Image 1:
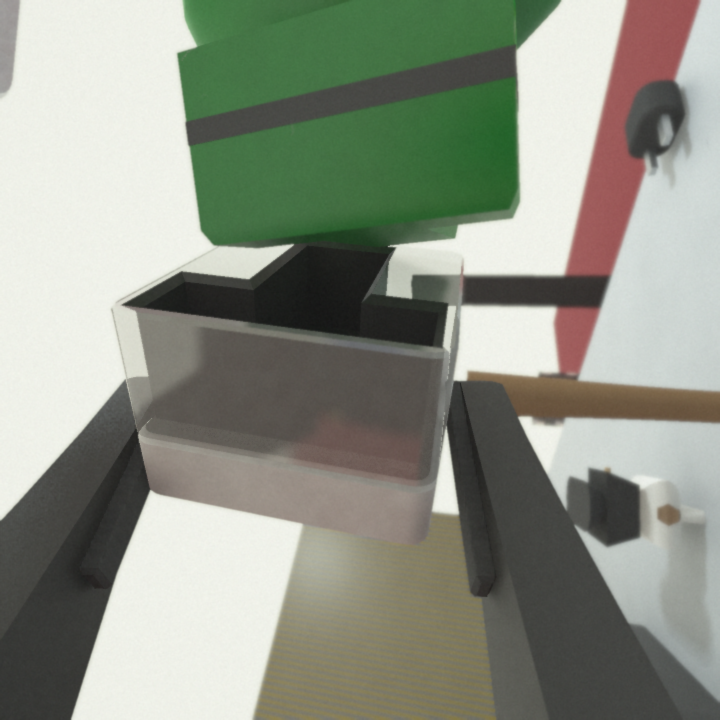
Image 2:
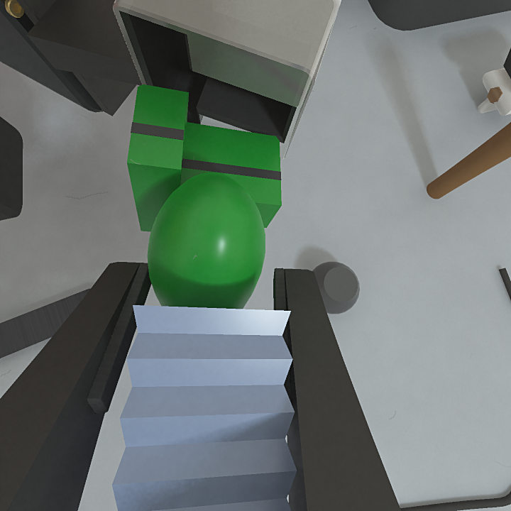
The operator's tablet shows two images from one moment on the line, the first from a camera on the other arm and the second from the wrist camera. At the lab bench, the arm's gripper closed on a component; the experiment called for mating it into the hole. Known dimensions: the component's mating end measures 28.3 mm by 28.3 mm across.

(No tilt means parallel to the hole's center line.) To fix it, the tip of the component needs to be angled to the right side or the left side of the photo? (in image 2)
It needs to be angled to the right side.
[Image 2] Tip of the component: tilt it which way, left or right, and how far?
14° to the right
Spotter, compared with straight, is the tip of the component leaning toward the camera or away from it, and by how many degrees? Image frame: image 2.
Away from the camera, 15°
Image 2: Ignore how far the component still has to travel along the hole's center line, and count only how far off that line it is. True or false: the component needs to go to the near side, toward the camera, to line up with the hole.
True
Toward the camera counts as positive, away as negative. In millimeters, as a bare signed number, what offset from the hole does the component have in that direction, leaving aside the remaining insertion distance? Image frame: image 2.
-7.7
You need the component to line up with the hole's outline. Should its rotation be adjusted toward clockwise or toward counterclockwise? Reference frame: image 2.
It should be adjusted toward counterclockwise.
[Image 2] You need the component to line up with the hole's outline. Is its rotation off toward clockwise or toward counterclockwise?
It's off toward clockwise.
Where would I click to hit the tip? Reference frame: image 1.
(388, 237)
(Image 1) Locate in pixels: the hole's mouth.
(320, 274)
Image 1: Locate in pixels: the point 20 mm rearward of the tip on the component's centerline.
(374, 42)
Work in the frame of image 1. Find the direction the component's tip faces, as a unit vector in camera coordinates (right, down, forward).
[0.08, 0.98, 0.16]
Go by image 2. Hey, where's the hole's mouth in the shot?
(217, 102)
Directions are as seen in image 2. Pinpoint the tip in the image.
(210, 142)
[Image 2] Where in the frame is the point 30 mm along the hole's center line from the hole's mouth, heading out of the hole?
(165, 240)
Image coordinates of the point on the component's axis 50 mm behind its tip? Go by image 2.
(199, 383)
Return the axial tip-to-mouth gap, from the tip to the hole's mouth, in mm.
5.1 mm
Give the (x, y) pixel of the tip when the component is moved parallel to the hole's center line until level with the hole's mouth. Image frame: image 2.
(218, 122)
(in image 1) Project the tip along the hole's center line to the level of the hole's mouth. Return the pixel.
(385, 281)
